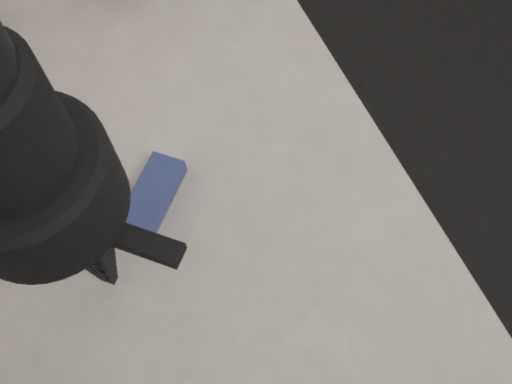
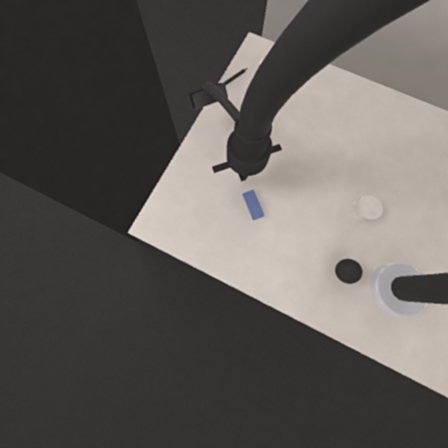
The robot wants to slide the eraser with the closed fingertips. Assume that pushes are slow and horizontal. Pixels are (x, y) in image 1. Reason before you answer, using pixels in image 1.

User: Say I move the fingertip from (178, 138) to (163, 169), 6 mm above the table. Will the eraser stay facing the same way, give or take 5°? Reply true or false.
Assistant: Center of mass: (151, 197)
Looking along the push, its line passes 1 mm right of the center of mass.
That leaves almost no lever to turn it.
Answer: true
